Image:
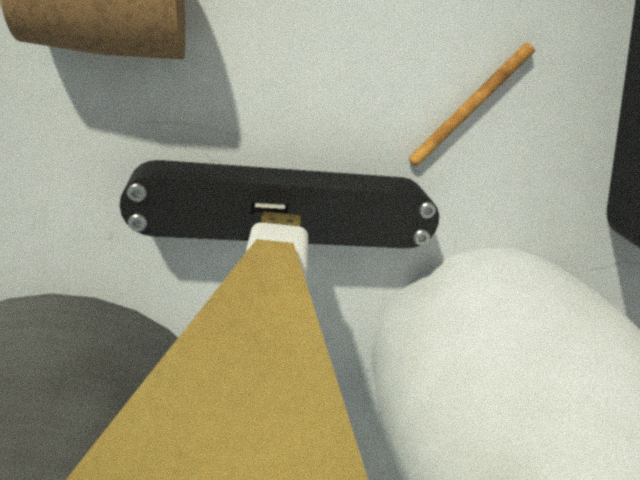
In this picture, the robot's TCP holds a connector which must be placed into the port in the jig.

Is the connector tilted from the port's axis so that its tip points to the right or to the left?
right
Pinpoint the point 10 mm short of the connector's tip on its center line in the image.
(279, 232)
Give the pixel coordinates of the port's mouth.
(270, 209)
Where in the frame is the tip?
(281, 219)
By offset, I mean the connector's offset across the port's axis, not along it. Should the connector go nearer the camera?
Yes
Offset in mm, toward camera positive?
-0.9 mm
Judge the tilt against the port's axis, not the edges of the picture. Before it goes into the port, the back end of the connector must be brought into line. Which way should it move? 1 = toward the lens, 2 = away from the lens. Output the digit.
2
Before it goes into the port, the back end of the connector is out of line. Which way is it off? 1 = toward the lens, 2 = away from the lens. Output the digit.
1
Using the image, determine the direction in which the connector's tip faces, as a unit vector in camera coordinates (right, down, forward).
[-0.01, -0.42, 0.91]
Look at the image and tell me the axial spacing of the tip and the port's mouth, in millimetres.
7.7 mm
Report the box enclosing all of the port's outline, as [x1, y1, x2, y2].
[250, 201, 289, 217]
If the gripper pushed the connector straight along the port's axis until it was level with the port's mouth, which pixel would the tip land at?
(279, 210)
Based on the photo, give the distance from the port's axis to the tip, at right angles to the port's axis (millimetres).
3.2 mm
